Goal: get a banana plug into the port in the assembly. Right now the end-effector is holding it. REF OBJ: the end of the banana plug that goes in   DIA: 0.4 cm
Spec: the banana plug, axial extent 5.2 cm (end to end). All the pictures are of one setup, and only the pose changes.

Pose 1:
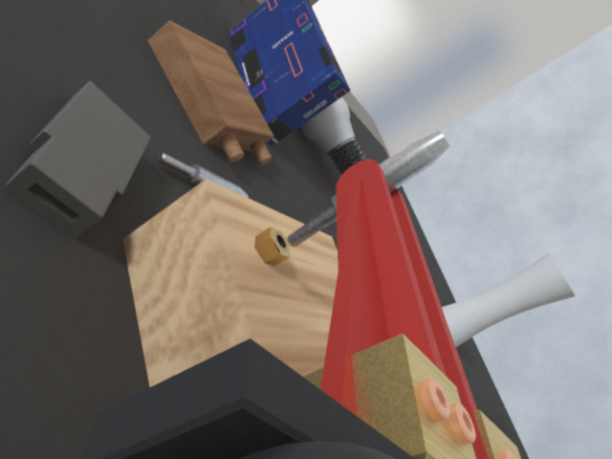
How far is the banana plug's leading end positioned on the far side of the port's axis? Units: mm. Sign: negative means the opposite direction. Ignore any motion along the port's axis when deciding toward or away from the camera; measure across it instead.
-3
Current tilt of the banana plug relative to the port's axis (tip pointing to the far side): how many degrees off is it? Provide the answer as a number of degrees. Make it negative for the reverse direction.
-3
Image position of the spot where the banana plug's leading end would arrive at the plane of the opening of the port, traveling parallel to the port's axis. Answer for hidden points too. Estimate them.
(280, 248)
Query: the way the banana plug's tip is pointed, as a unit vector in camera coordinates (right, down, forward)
[-0.79, 0.54, 0.29]
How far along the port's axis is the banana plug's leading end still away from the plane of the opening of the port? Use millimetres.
4 mm

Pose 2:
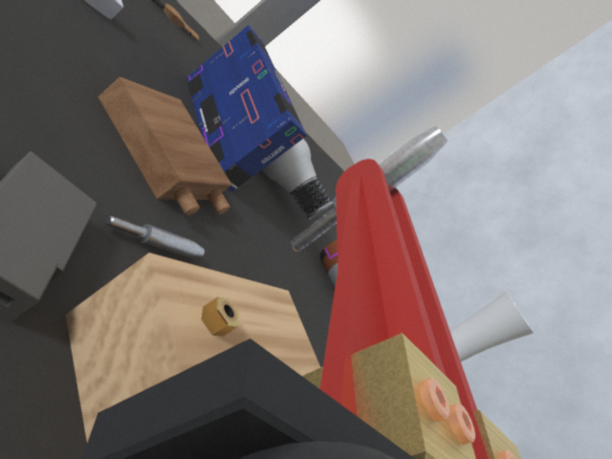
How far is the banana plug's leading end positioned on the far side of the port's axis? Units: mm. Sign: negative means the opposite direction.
5
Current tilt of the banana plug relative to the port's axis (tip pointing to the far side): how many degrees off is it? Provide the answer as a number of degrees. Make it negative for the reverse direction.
0
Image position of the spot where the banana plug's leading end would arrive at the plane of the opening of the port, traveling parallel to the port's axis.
(226, 292)
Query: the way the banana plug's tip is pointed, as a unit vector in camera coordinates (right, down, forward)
[-0.76, 0.59, 0.28]
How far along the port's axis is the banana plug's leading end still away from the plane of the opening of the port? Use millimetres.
26 mm

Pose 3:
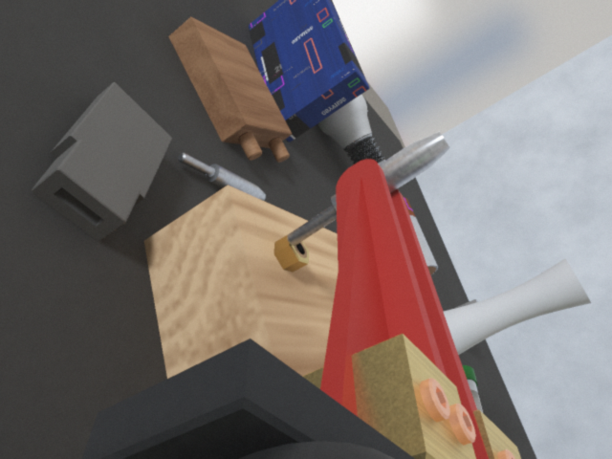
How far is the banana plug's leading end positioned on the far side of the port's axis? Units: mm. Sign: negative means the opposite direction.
-4
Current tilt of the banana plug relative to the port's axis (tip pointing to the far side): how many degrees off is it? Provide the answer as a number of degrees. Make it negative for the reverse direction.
-3
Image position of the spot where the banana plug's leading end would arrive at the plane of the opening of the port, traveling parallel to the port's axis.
(289, 241)
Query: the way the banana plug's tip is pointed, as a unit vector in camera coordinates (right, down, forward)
[-0.79, 0.52, 0.32]
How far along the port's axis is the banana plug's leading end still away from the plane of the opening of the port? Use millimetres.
0 mm

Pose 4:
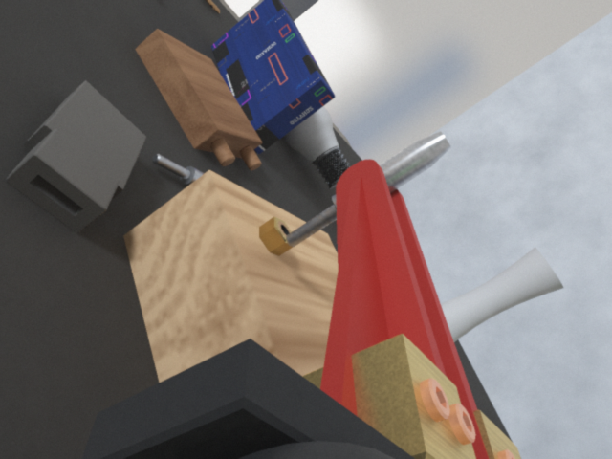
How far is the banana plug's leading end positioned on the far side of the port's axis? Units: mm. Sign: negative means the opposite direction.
-6
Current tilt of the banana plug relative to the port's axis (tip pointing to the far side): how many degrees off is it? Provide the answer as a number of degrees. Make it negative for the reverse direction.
-3
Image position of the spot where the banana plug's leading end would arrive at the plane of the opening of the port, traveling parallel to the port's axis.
(285, 244)
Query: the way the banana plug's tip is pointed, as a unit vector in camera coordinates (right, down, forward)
[-0.81, 0.53, 0.24]
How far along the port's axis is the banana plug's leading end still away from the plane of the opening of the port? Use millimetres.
1 mm

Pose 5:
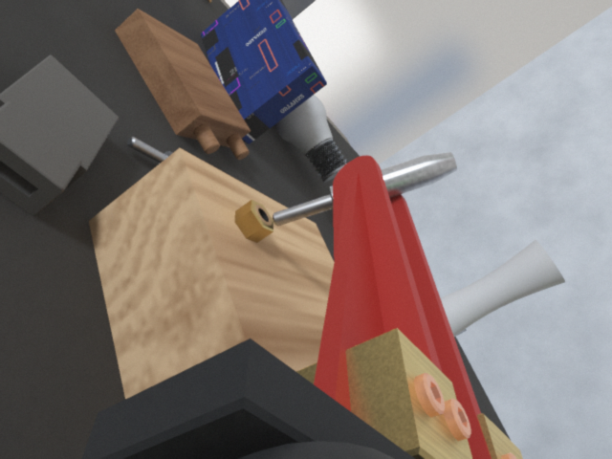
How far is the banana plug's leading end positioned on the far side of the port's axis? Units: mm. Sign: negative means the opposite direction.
2
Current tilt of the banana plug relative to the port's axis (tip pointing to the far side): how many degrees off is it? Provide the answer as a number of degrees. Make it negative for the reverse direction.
-8
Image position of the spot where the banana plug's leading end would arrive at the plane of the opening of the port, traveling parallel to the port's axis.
(271, 221)
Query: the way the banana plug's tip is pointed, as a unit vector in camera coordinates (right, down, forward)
[-0.94, 0.30, 0.13]
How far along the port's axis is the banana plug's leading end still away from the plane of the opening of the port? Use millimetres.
1 mm

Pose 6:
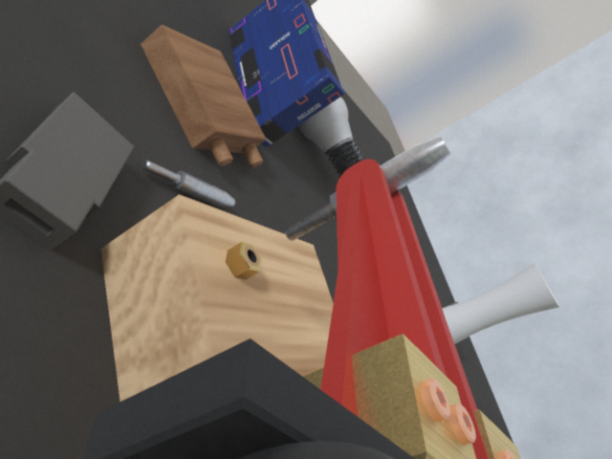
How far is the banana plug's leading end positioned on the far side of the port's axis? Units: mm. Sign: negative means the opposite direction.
0
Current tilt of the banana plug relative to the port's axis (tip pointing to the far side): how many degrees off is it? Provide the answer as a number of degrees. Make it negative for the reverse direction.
0
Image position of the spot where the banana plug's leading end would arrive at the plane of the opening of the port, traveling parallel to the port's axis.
(252, 256)
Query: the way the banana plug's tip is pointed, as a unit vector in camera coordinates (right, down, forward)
[-0.80, 0.46, 0.38]
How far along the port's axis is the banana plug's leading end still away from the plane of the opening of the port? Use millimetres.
14 mm

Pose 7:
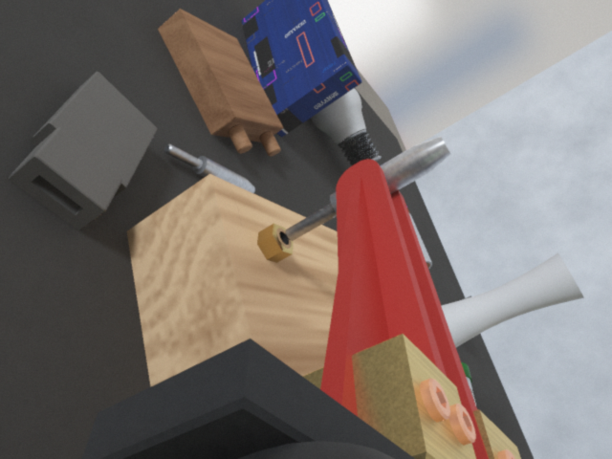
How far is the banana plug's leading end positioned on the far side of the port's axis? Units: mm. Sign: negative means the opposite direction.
0
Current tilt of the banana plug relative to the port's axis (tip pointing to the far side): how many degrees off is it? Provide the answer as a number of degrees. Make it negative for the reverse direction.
0
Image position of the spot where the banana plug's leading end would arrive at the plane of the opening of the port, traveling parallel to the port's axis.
(284, 238)
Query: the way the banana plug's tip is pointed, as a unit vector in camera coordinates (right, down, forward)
[-0.80, 0.46, 0.38]
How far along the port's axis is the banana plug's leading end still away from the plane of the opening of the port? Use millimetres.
2 mm

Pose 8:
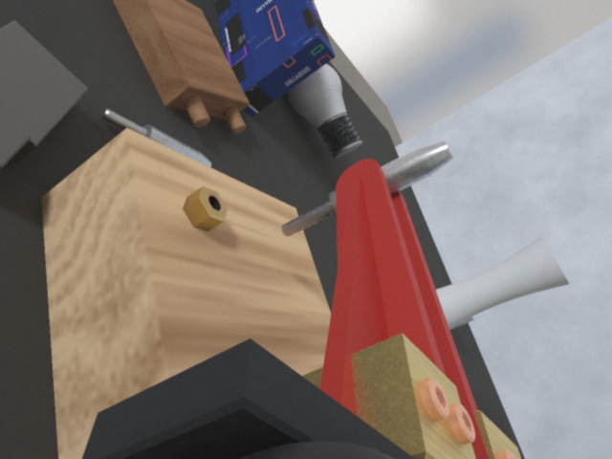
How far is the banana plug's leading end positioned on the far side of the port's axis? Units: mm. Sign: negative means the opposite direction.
17
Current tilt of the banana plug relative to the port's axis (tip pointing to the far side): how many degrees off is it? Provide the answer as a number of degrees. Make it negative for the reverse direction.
-2
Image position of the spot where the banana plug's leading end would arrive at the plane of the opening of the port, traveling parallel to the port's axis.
(272, 238)
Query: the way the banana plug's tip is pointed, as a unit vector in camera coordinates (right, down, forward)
[-0.84, 0.41, 0.34]
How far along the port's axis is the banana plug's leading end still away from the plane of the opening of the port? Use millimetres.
5 mm
